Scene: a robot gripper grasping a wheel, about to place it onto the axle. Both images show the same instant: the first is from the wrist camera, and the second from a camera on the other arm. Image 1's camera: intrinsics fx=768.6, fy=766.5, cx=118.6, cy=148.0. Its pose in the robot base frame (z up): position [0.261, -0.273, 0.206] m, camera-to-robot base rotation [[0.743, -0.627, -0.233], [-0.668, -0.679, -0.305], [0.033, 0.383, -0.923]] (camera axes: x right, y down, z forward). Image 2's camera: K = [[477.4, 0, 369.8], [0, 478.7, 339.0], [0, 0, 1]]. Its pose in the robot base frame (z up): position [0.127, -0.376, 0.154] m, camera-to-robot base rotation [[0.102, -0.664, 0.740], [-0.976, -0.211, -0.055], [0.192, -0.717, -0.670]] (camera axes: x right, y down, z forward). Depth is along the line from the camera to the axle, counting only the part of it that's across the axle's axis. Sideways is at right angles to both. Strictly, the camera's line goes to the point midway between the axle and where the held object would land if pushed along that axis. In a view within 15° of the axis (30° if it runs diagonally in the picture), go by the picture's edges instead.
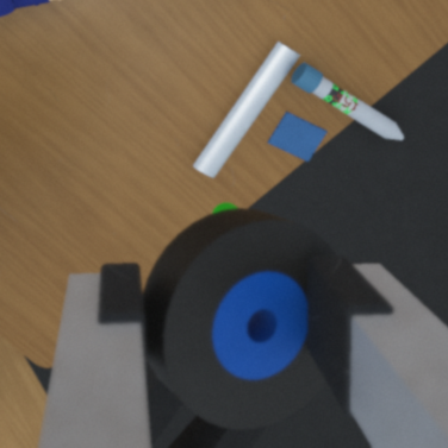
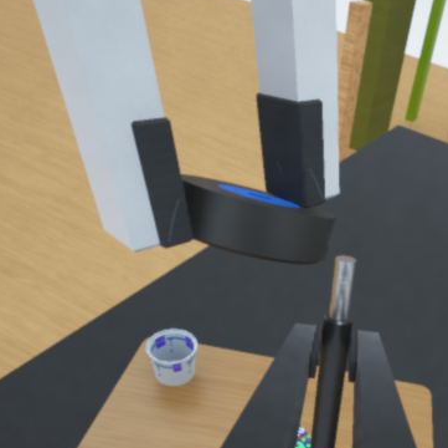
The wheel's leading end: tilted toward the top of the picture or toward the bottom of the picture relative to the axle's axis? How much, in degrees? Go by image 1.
8° down

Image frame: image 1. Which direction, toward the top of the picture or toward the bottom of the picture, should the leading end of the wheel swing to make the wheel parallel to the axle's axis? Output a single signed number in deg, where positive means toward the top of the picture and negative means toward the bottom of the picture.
8

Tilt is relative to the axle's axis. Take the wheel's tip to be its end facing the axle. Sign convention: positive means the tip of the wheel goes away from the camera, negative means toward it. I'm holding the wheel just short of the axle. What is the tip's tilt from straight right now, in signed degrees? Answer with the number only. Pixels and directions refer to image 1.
-8

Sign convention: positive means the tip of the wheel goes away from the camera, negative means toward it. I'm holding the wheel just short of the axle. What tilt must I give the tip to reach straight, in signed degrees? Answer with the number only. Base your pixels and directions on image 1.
8

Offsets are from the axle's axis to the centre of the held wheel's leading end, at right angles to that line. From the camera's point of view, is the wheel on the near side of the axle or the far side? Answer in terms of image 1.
The near side.

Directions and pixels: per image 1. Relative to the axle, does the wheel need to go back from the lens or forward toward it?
Back from the lens, 24 mm.

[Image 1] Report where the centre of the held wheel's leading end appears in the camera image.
(230, 305)

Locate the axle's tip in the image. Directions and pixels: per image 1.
(351, 310)

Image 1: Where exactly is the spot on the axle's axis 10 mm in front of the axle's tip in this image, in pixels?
(377, 329)

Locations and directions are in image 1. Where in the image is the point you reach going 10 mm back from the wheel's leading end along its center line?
(259, 324)

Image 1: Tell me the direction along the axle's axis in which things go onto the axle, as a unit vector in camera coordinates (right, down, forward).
[-0.18, -0.15, 0.97]

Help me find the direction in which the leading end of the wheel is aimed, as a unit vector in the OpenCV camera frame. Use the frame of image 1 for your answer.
[-0.37, -0.12, 0.92]

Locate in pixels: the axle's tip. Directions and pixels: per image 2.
(346, 259)

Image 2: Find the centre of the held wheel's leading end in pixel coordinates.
(251, 241)

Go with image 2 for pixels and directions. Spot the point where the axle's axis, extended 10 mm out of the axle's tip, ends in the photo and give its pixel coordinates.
(350, 223)

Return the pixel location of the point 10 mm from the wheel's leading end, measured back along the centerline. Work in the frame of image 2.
(259, 200)

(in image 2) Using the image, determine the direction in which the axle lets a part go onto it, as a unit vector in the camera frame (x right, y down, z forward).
[-0.14, 0.88, 0.45]

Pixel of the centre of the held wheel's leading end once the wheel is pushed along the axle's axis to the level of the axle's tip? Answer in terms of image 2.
(250, 264)

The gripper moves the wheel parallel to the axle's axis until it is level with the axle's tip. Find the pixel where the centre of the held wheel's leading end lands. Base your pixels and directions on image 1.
(220, 295)

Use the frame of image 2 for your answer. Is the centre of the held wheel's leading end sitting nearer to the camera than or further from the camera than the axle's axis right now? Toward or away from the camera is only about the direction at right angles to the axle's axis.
Nearer

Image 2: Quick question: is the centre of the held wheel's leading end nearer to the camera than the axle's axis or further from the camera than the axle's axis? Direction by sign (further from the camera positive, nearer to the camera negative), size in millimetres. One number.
-13
